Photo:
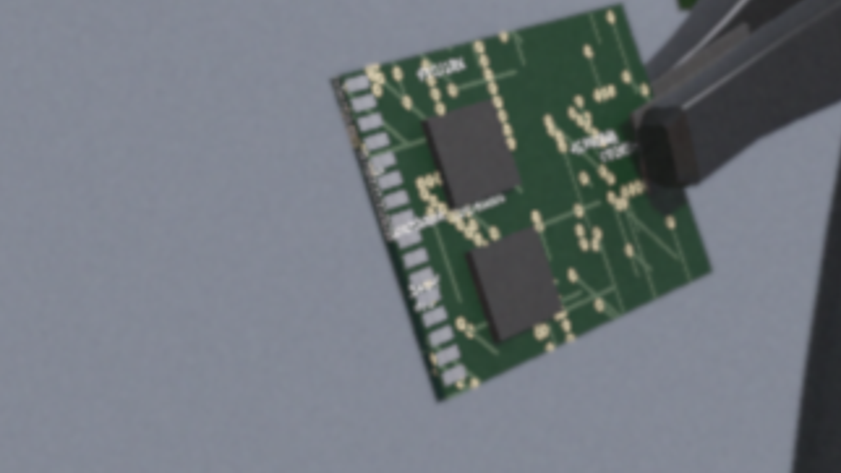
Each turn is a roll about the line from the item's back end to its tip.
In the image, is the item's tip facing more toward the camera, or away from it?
Toward

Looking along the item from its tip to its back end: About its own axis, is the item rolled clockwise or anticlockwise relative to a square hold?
Anticlockwise

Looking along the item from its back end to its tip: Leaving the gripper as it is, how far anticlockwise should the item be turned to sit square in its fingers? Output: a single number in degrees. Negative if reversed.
12
